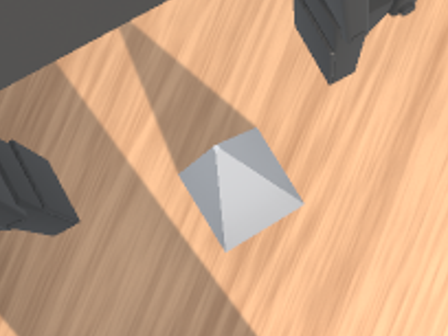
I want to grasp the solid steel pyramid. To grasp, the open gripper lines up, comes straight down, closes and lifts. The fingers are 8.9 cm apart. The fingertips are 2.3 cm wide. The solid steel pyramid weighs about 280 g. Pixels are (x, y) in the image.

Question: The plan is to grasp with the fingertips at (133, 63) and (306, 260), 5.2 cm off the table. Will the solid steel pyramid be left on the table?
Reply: No.
